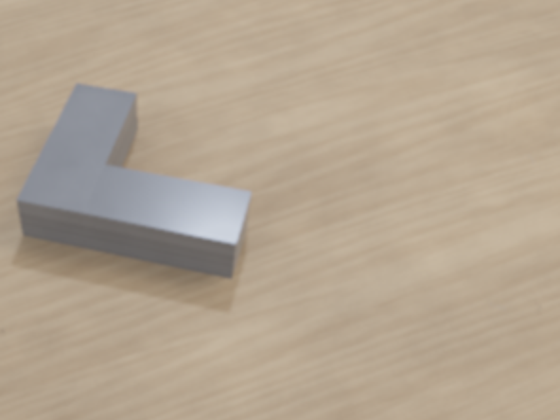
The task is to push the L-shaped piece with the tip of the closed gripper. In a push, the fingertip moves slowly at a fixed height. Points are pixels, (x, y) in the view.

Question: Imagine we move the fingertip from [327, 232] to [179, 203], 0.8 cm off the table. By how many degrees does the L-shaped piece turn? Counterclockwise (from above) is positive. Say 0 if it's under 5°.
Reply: 0
